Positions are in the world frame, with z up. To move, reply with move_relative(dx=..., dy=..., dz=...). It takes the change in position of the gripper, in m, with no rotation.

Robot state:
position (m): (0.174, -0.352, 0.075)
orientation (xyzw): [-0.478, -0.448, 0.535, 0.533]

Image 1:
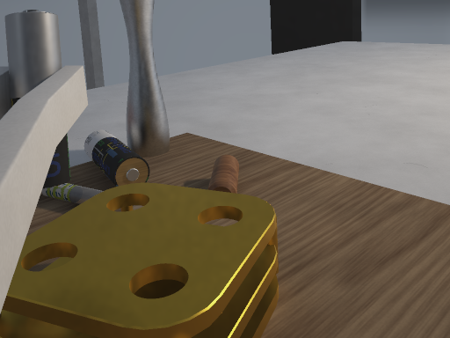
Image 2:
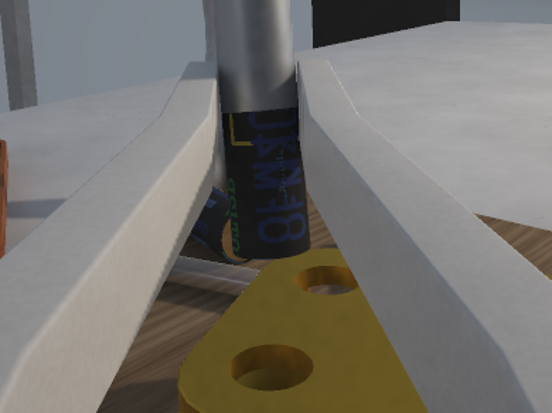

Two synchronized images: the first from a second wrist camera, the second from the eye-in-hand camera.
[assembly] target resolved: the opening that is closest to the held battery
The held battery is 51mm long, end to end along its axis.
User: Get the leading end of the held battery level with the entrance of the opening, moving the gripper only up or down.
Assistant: move_relative(dx=0.000, dy=0.000, dz=-0.023)
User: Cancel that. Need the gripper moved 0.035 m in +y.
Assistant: move_relative(dx=0.000, dy=0.035, dz=0.000)
